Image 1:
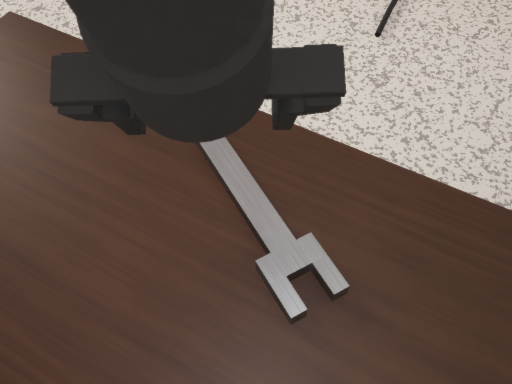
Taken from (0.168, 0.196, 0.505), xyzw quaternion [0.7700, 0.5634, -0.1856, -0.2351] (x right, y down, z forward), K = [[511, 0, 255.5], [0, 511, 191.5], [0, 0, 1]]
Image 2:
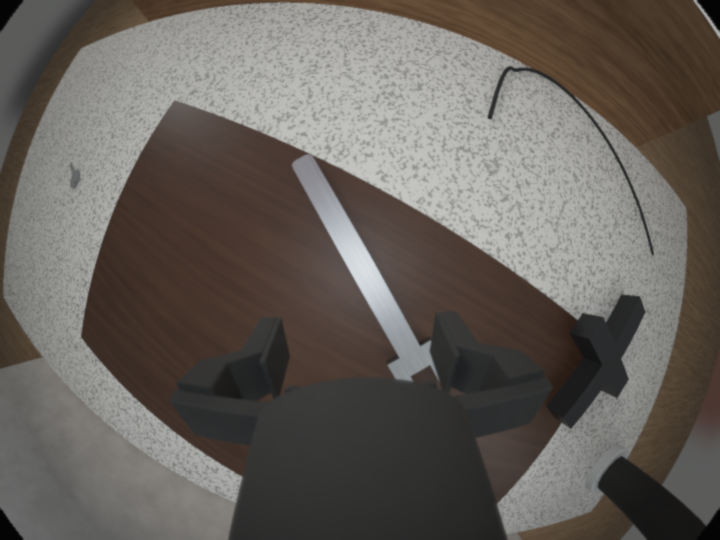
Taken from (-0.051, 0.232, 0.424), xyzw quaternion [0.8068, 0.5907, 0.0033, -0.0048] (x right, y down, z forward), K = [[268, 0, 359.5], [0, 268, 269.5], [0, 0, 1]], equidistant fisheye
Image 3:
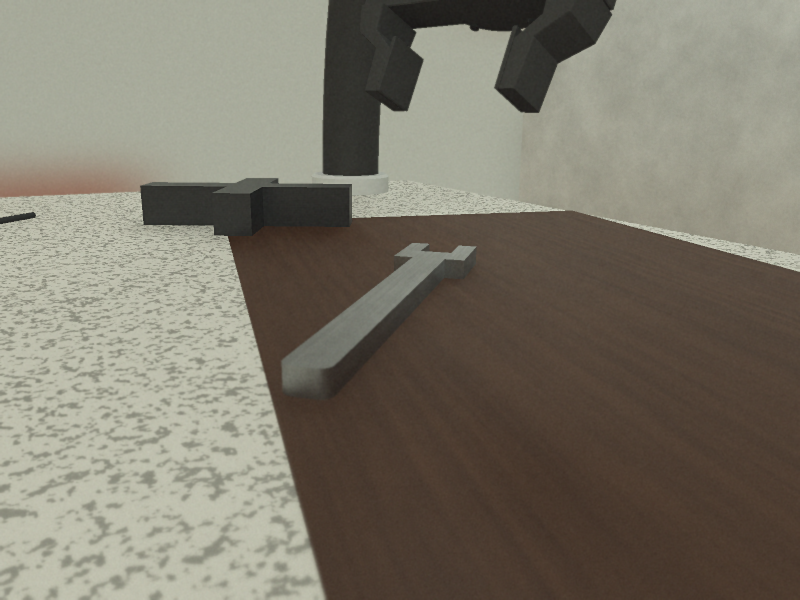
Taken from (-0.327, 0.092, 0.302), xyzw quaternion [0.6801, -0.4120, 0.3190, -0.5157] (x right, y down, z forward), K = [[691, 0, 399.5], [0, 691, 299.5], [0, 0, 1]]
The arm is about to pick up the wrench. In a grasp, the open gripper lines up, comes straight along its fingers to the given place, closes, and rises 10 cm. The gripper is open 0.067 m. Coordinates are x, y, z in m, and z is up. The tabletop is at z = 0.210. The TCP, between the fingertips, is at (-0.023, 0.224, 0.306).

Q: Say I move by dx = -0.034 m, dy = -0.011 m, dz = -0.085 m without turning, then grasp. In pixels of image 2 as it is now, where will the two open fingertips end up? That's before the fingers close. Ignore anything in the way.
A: (287, 273) and (374, 270)

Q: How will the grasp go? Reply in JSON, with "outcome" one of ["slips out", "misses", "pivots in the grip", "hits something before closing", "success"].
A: {"outcome": "hits something before closing"}
